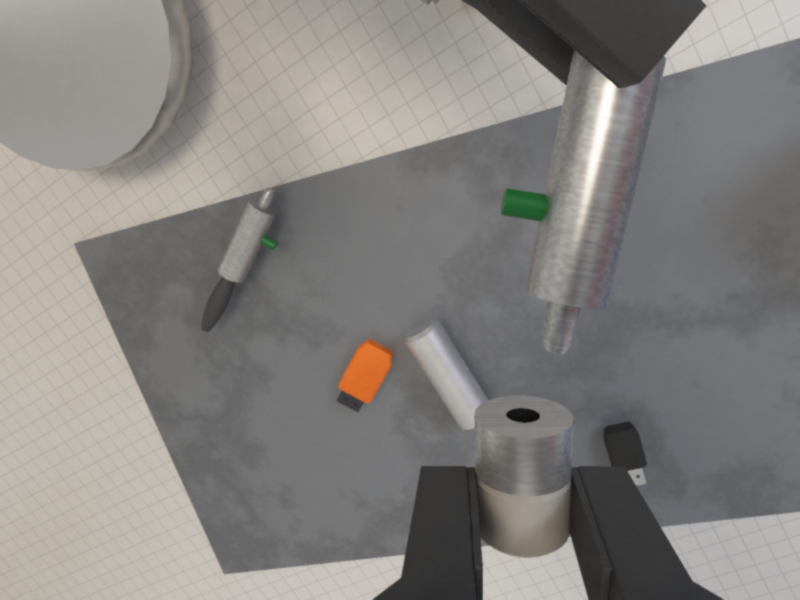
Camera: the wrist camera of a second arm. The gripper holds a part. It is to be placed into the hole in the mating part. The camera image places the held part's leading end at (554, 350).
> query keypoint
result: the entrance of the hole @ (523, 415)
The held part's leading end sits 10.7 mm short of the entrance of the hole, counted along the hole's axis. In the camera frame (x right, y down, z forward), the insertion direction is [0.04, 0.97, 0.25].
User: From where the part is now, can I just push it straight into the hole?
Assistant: Not yet. Tilt the part's back end 10° left and 5° to the near side, pivoting on its tip. Shift the part 5.3 mm left and 5.3 mm to the near side. Then slide it straight in.
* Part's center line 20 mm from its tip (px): (578, 241)
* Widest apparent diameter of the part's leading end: 22 px
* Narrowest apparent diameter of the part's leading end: 5 px
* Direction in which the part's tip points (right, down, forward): [-0.15, 0.96, 0.21]
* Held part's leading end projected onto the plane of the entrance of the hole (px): (552, 404)
